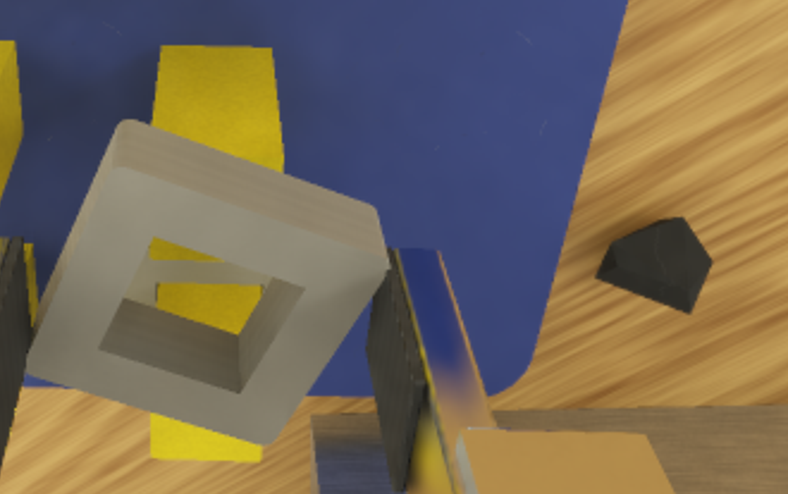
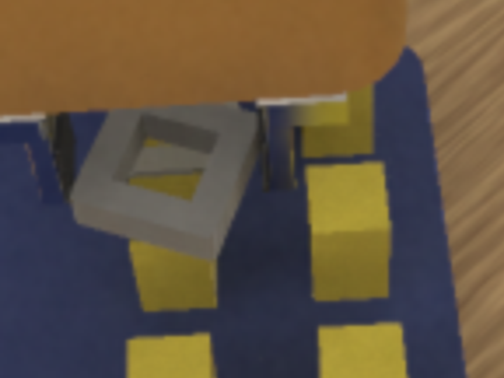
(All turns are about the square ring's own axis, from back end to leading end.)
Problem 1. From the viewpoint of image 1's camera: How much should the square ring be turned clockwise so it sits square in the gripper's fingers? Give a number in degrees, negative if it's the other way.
-21

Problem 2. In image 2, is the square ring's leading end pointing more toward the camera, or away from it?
Away

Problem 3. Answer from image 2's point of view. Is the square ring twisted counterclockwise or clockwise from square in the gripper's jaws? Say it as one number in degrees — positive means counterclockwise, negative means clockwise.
-21
